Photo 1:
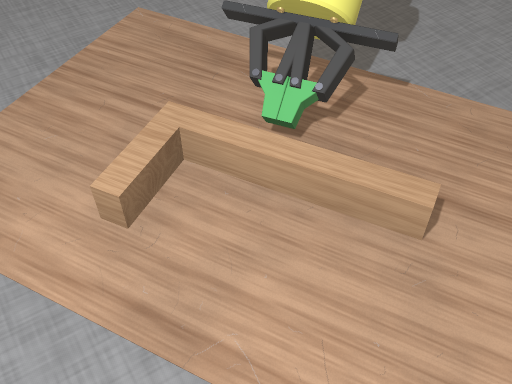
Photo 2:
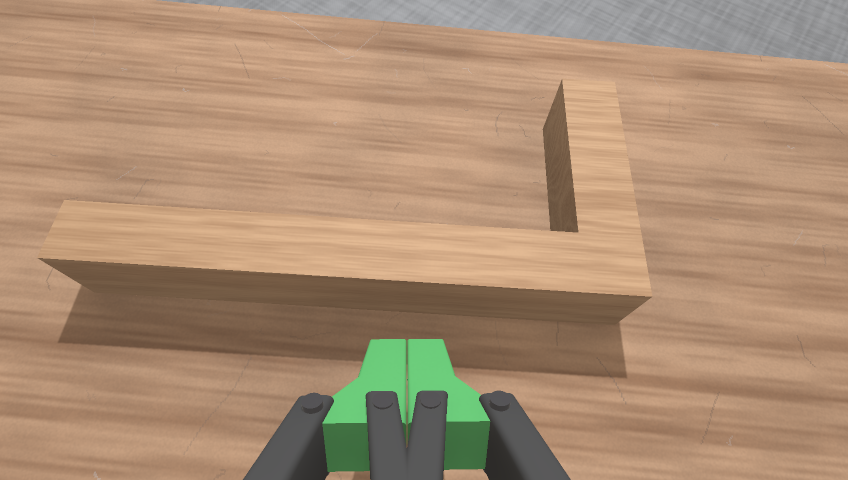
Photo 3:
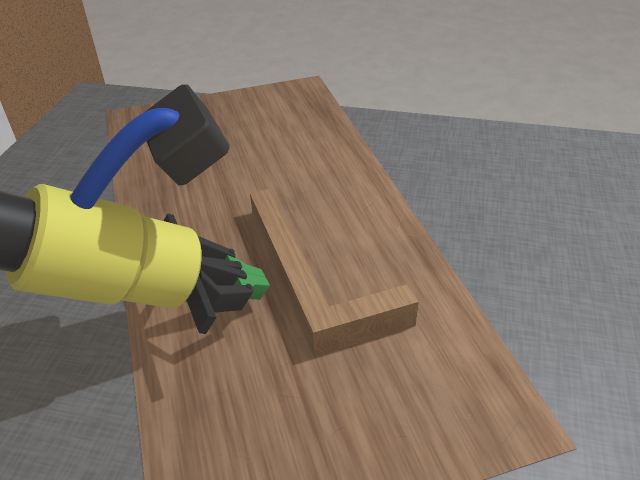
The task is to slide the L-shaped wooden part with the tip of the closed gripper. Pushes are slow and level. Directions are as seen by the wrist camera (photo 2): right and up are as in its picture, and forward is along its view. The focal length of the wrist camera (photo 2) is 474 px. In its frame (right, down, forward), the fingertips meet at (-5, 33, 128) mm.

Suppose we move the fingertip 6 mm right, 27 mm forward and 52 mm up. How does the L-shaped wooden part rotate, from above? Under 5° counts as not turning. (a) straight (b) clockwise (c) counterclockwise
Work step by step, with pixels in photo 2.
The push goes from (406, 361) to (427, 181).
In photo 2, it goes mostly up.
The center of mass is at (421, 239). Projected to the push's height, it's at (421, 233).
The push's line passes through the center of mass.
Pushing up, through the center of mass, slides it with almost no turn.
Answer: a

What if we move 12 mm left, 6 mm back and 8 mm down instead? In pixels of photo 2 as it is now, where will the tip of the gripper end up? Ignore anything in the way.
(357, 397)

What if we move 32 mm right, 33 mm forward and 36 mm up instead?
(503, 231)

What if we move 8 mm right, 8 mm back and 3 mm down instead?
(438, 382)

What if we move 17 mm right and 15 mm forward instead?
(464, 348)
